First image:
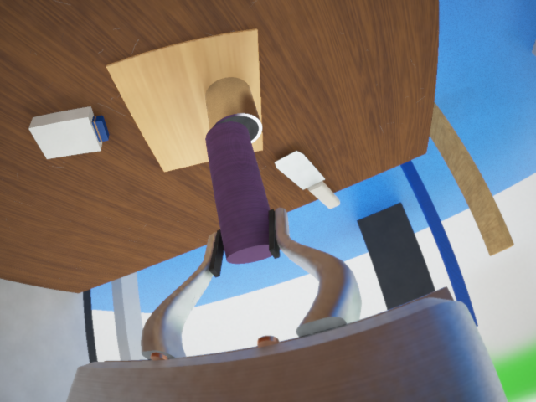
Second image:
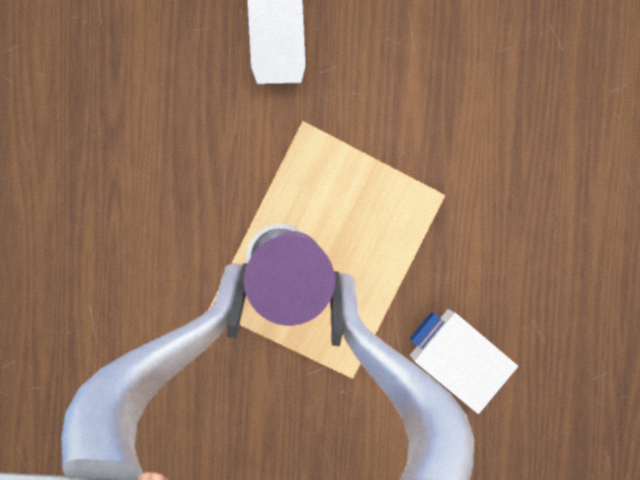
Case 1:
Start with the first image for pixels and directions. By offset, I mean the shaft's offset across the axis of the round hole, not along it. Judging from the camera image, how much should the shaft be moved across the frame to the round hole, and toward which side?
6 mm toward the right

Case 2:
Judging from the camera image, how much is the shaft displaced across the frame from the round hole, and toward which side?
6 mm toward the left

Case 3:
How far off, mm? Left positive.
6 mm

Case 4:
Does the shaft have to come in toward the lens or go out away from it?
in
